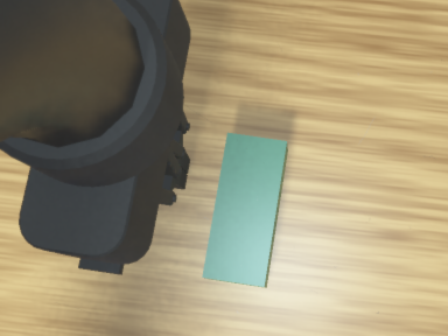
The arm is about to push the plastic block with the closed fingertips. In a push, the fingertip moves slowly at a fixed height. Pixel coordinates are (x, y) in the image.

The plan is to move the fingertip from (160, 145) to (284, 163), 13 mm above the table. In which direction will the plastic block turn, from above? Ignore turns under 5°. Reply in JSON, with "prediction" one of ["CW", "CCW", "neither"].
{"prediction": "CW"}
